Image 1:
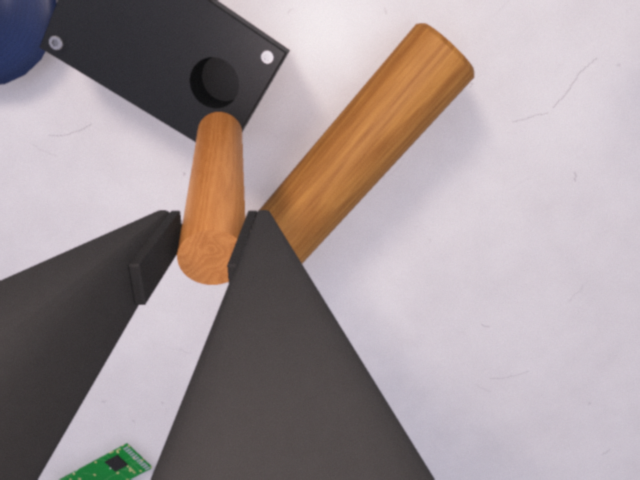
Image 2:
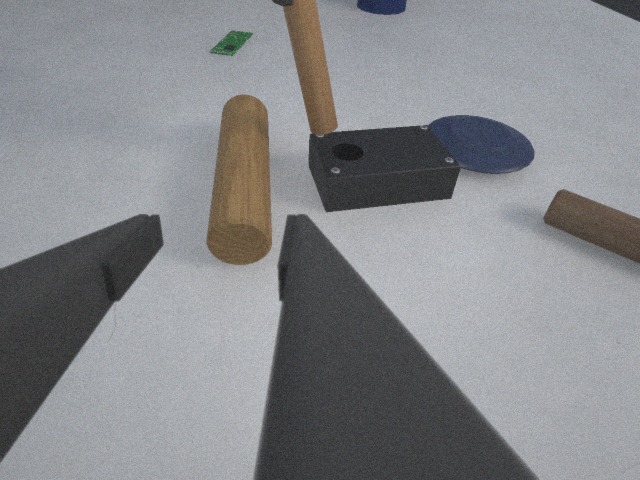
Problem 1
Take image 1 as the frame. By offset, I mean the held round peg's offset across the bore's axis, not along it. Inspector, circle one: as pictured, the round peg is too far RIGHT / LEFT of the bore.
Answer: Right
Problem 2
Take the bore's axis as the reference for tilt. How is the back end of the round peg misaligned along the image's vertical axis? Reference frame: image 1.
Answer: Tilted down
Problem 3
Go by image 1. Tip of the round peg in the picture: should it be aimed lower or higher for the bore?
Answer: lower
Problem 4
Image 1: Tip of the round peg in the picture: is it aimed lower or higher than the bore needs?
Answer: higher
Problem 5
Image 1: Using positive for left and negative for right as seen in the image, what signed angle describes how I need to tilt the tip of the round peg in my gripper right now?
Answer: -8.2°
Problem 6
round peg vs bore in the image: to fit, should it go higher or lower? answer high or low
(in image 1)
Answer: high
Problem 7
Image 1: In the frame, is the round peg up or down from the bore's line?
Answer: It's down from the line in the frame.
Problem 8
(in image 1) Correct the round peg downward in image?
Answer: No
